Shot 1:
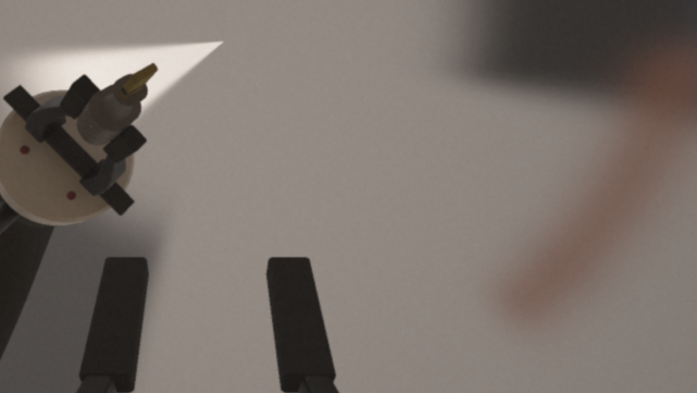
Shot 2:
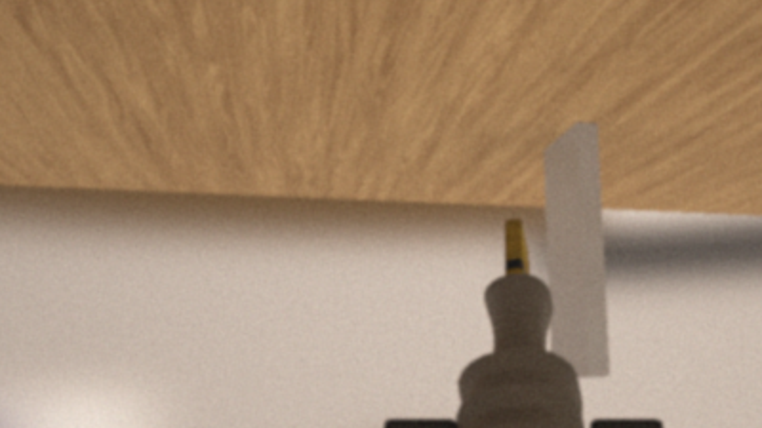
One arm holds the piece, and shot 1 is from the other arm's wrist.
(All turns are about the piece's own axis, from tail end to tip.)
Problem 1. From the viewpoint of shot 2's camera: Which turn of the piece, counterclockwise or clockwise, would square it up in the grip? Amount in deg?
clockwise, 9.6 deg

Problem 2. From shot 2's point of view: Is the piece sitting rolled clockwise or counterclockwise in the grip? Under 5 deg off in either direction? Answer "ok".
counterclockwise

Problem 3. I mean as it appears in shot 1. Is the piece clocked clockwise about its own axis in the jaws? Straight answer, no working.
yes

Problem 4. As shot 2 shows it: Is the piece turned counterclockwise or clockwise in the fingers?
counterclockwise
